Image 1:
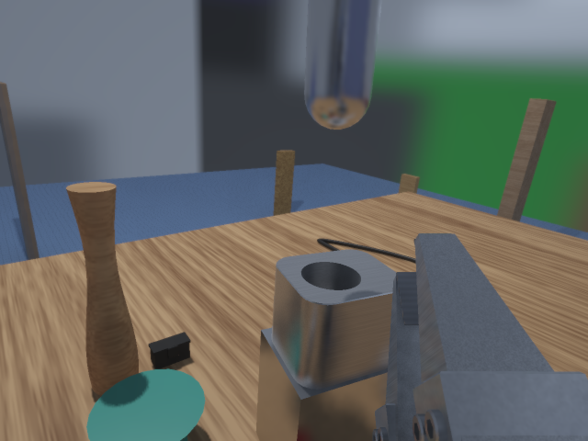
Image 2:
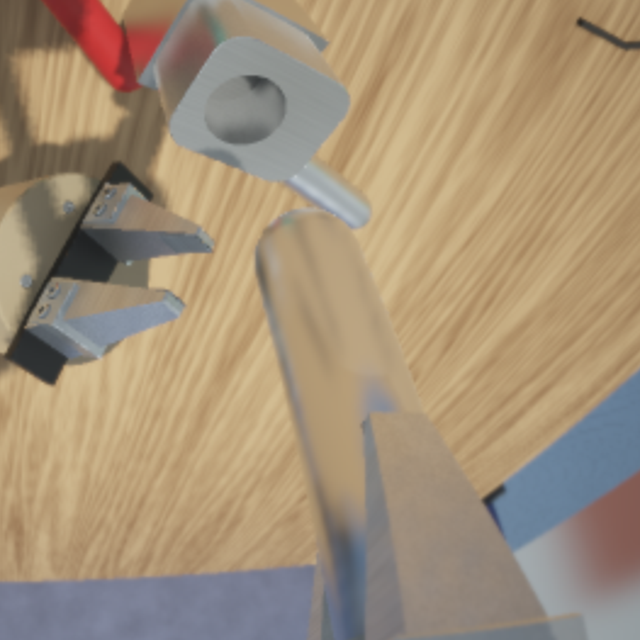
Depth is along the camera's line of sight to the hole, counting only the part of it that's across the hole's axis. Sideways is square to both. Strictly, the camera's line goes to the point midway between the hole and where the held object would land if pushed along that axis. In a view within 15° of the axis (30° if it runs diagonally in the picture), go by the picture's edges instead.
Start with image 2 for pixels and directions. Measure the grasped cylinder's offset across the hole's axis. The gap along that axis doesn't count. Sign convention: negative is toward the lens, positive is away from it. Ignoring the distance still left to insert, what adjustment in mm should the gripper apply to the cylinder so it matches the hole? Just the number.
5.1

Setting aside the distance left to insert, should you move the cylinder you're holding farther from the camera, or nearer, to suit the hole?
Farther

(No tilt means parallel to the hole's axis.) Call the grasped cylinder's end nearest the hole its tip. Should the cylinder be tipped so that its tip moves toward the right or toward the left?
Its tip should move toward the left.

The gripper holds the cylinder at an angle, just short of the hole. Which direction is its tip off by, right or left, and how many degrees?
Right, 2 degrees

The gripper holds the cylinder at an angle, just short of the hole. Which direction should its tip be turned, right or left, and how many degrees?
Left, 2 degrees

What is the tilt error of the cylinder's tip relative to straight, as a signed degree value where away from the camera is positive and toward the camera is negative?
+2°

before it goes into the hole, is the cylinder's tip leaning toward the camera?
no
